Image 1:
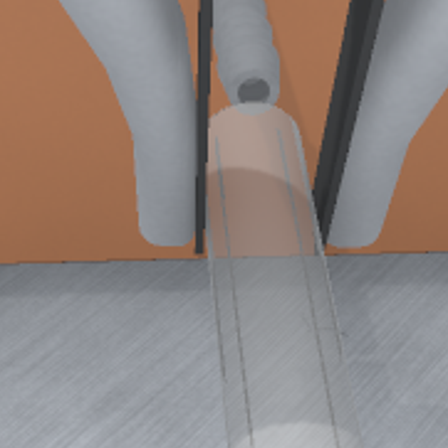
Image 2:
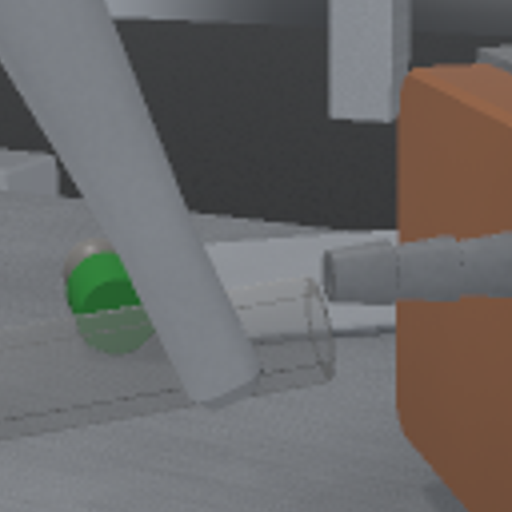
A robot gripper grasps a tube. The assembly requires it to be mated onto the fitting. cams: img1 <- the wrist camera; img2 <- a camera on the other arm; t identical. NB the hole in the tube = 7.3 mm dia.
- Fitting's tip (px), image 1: (253, 92)
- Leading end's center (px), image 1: (248, 143)
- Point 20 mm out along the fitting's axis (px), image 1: (275, 198)
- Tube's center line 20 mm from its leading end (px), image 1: (268, 271)
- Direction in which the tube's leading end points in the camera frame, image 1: [-0.06, -0.75, 0.66]
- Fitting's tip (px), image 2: (328, 276)
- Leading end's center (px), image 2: (320, 329)
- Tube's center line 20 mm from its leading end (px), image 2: (127, 363)
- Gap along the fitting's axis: 0.8 mm
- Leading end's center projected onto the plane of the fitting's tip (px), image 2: (327, 328)
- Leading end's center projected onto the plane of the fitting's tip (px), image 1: (247, 139)
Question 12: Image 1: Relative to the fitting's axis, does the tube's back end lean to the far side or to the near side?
Far side
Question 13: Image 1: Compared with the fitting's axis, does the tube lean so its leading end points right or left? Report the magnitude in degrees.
Right, 1 degree
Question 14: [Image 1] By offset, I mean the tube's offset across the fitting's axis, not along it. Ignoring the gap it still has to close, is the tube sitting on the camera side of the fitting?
No
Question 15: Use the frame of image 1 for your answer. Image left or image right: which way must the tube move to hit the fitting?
Image right
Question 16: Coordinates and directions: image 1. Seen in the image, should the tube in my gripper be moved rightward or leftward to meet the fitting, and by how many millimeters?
Rightward, 1.6 mm
